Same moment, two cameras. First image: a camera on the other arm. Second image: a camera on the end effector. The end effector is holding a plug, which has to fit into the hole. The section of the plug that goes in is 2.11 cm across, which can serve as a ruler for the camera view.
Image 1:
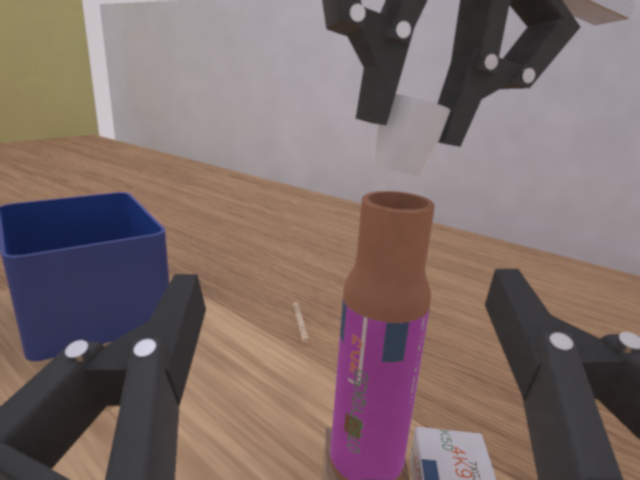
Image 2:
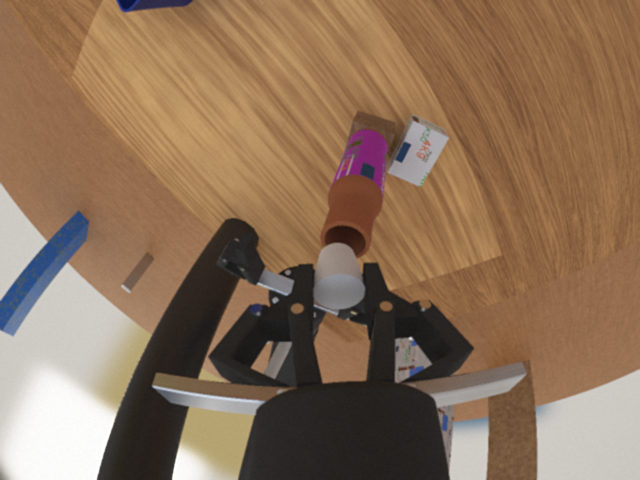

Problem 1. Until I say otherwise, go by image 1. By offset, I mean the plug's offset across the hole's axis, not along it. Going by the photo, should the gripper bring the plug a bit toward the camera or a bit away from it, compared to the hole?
A bit away from the camera, 1.1 mm.
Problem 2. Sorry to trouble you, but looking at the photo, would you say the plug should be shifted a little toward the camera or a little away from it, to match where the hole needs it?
away
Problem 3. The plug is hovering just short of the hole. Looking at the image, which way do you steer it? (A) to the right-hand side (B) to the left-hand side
A
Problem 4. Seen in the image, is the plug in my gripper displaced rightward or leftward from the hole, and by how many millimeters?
Leftward, 1.7 mm
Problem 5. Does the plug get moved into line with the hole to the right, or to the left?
right
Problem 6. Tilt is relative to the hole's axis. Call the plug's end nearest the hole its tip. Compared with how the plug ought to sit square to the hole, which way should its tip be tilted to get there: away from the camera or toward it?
Away from the camera
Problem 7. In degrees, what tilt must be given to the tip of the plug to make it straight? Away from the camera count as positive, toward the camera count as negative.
+10°
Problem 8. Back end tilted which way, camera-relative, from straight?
Away from the camera.
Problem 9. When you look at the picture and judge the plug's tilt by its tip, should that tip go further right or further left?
The tip should go further right.
